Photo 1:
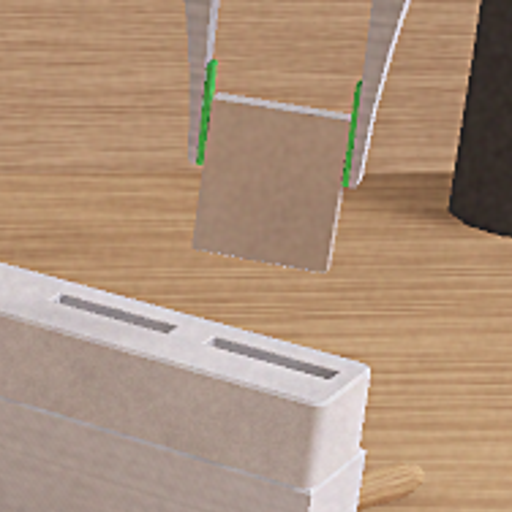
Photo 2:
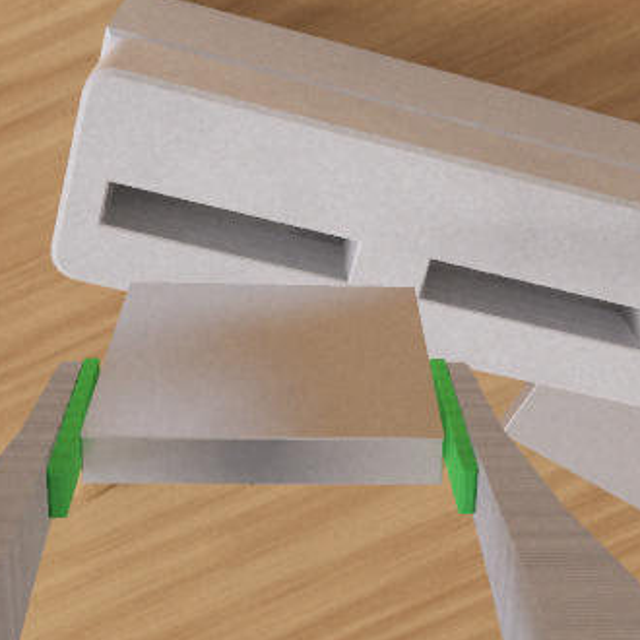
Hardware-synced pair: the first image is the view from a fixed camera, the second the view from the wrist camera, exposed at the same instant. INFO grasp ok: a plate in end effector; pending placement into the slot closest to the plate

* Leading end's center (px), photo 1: (260, 258)
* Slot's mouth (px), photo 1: (270, 357)
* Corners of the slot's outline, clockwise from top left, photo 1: (203, 343), (214, 336), (339, 371), (328, 379)
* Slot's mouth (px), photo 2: (231, 233)
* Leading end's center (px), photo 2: (273, 303)
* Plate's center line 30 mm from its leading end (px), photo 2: (266, 419)
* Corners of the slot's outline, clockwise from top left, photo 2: (109, 181), (359, 242), (348, 282), (100, 224)
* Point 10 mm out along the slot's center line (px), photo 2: (229, 257)
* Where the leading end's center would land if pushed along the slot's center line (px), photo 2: (274, 237)
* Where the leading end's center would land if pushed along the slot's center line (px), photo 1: (248, 352)
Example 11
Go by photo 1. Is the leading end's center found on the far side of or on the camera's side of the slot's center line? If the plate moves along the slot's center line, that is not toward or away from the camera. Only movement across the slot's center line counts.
Far side
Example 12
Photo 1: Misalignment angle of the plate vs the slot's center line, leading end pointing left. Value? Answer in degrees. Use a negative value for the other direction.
1
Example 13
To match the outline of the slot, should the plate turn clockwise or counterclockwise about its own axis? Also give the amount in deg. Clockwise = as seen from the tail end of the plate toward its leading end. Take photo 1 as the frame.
Clockwise, 13°
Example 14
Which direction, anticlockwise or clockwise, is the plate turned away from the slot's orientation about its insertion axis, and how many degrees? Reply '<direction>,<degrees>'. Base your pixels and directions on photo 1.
anticlockwise,13
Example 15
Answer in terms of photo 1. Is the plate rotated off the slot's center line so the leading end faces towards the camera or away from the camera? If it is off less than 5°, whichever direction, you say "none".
none
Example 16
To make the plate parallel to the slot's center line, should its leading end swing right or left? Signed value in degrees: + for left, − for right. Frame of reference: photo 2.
1
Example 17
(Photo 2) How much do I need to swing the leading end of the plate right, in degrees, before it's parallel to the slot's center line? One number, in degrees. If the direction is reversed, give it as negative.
-1
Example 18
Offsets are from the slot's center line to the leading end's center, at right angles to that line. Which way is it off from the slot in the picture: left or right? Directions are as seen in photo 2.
Right
